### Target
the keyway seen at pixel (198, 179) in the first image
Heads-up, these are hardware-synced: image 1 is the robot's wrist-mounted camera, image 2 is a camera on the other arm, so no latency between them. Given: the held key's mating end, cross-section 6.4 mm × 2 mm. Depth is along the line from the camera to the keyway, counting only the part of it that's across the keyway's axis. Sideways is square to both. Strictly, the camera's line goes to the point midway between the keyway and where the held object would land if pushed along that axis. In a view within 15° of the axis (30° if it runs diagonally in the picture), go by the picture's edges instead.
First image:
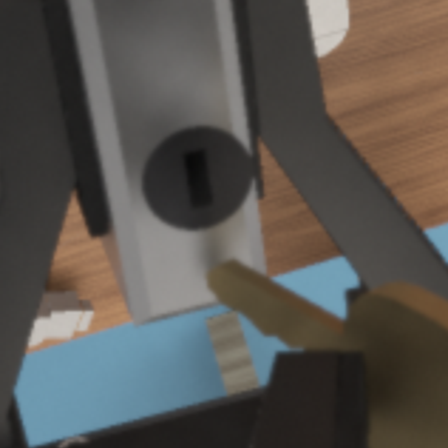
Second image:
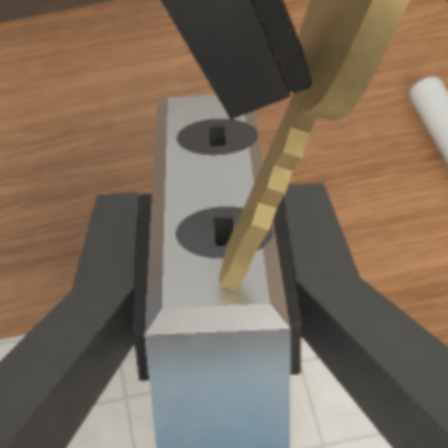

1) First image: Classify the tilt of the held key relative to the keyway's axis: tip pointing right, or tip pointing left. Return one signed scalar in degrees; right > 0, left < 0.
-22
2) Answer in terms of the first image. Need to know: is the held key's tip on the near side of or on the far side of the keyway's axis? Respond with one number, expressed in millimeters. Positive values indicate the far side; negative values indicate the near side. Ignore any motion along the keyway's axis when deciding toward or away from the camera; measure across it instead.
12
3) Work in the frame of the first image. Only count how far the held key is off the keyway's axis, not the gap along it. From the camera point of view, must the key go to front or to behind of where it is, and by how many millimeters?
To front, 12 mm
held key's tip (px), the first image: (213, 277)
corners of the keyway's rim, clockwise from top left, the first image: (182, 153), (204, 148), (213, 204), (191, 209)
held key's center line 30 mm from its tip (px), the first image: (393, 381)
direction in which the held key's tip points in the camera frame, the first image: [-0.65, -0.37, 0.66]
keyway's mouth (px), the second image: (224, 231)
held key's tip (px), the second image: (227, 283)
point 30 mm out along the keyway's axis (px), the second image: (213, 2)
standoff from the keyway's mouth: 1 mm
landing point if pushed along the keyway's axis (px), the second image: (227, 287)
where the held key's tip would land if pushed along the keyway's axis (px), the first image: (212, 274)
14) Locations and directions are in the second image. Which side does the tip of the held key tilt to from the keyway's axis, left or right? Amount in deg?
left, 22 degrees
